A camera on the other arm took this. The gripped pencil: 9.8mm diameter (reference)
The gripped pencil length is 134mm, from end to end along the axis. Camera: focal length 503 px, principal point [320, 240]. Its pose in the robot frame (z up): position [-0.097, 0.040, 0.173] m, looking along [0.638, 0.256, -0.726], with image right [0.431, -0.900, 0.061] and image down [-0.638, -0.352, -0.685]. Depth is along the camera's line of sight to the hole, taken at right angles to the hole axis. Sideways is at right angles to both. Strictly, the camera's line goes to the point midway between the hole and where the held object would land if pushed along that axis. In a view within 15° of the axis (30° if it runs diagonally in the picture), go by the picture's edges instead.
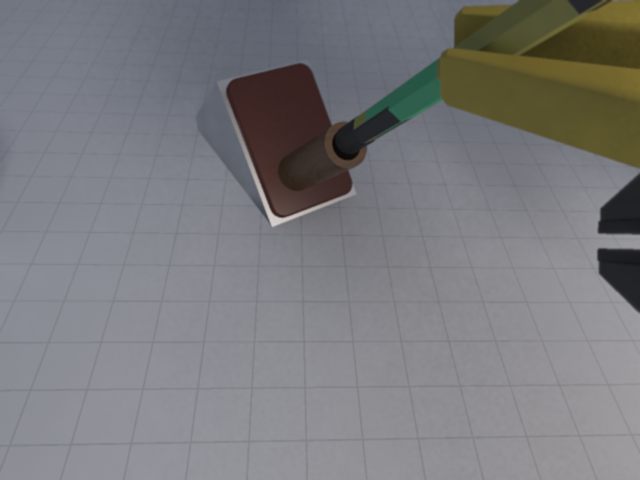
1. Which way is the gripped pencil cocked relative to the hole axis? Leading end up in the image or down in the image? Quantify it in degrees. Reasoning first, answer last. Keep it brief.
Leading end at [346, 141]
50 mm back along its center line: [435, 83]
If it were straight, that would be at [436, 91]
The difference has a component of 7.1 px up in the image
At about 3.99 px/mm, that's 7.1 / 3.99 = 1.8 mm
Its tail end leans asin(1.8 / 50) = 2° that way, so its leading end points down in the image
Answer: down, 2 deg

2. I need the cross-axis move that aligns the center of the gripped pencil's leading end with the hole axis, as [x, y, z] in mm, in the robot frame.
[-0.3, -0.7, -0.7]

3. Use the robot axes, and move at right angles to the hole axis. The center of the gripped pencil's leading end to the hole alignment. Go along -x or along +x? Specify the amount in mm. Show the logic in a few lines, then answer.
Move down in the image ≈ 1.1 mm, along [-0.26, -0.70, -0.67]
Move farther from the camera ≈ -0.1 mm, along [0.90, -0.43, 0.11]
x: 1.1 × -0.26 + -0.1 × 0.9 = -0.4 mm
Answer: -x, 0.4 mm

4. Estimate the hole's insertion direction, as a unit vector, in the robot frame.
[0.36, 0.57, -0.74]

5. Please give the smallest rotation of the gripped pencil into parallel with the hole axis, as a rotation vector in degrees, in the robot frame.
[2, -1, 0]

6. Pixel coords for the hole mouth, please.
[346, 144]

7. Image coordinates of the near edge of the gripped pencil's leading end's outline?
[338, 145]

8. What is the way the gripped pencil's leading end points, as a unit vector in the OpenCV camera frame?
[-0.40, 0.11, 0.91]

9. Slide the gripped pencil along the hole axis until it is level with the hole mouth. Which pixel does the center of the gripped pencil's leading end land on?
[344, 142]
